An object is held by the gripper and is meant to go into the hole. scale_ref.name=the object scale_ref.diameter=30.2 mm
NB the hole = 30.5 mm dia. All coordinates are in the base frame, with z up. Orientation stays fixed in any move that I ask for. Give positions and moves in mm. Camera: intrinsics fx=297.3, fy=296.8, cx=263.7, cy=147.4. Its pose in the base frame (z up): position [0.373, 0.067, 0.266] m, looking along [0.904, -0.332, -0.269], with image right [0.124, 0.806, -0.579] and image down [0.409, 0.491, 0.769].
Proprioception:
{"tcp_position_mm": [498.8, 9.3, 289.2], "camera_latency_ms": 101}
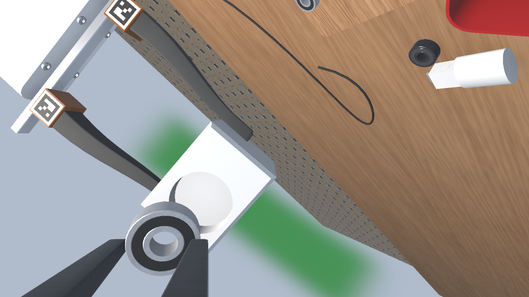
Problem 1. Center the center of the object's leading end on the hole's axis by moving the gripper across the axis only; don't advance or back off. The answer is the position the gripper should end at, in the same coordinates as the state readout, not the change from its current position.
[495.0, 15.8, 273.0]
